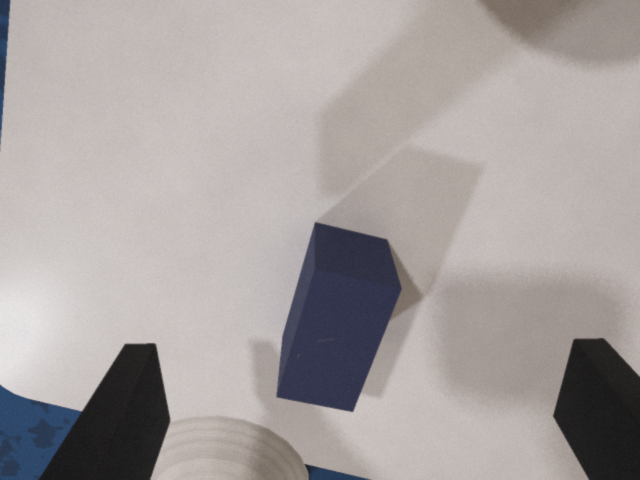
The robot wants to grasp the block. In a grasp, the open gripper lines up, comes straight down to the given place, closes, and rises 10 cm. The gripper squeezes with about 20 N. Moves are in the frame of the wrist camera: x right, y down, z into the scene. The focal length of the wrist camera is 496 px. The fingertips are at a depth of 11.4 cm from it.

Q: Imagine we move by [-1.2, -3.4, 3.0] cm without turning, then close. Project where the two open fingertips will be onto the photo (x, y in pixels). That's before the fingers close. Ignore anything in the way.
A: [155, 237] and [472, 233]

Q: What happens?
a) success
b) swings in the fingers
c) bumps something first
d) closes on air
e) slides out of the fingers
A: a
